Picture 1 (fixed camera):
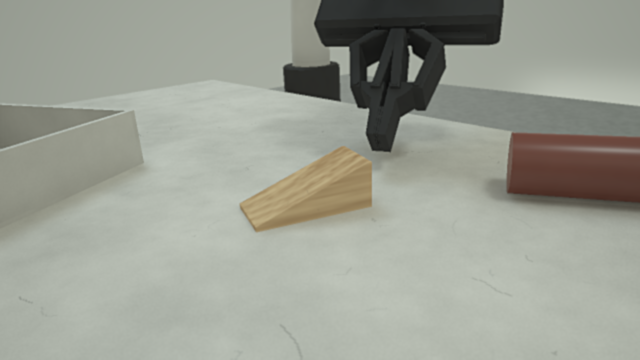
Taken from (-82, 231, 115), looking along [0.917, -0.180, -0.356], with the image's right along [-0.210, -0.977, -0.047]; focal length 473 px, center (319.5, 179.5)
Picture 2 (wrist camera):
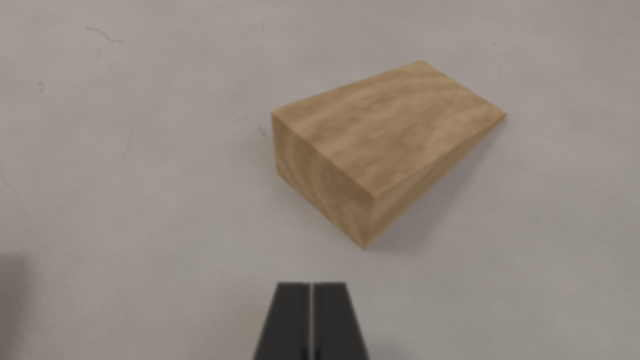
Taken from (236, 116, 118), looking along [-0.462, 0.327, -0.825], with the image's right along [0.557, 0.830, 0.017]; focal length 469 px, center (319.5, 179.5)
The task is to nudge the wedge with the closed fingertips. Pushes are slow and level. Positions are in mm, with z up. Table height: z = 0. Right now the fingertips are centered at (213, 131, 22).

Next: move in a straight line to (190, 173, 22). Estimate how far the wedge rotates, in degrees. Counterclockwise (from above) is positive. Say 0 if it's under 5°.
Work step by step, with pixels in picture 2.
The push goes from (311, 335) to (399, 169).
In picture 2, it goes mostly up.
The center of mass is at (380, 142). Projected to the push's height, it's at (385, 114).
The push's line passes right of the center of mass.
Pushing up, right of the center of mass, turns it counterclockwise.
Answer: 11
